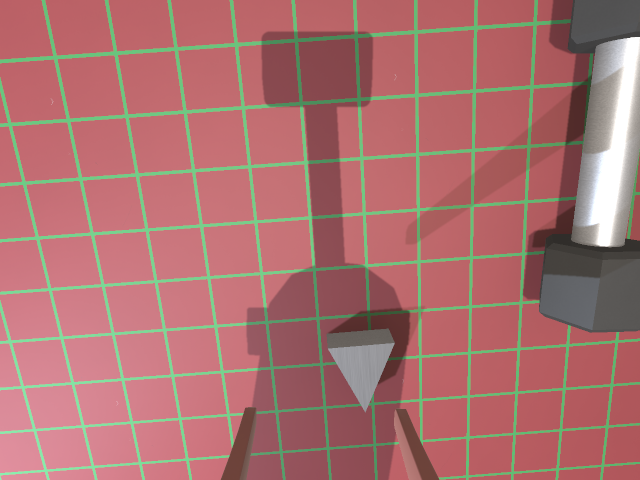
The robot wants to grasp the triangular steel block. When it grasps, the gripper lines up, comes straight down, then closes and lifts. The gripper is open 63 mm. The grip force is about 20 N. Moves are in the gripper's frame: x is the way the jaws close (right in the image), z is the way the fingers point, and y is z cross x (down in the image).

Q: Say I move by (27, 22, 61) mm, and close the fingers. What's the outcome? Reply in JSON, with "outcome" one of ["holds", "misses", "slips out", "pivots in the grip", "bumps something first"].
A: {"outcome": "holds"}

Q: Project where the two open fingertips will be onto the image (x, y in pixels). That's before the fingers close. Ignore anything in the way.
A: (313, 381) and (414, 382)

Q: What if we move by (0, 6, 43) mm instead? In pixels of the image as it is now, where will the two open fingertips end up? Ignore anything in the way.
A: (266, 374) and (377, 375)

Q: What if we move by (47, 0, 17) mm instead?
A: (355, 393) and (479, 395)

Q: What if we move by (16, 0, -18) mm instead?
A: (290, 445) and (442, 446)

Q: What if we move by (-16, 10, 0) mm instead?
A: (222, 434) and (359, 435)
